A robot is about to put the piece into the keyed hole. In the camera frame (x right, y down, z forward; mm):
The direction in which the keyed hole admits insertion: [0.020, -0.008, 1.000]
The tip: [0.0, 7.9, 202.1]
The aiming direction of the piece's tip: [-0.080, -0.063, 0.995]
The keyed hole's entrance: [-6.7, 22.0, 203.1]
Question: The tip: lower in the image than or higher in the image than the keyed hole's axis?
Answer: Higher
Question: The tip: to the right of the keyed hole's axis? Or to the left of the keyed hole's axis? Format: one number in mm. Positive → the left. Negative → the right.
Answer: -6.6
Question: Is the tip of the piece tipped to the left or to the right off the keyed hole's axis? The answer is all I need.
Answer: Left
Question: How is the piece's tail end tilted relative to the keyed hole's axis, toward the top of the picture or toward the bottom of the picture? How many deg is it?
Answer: Down, 3°
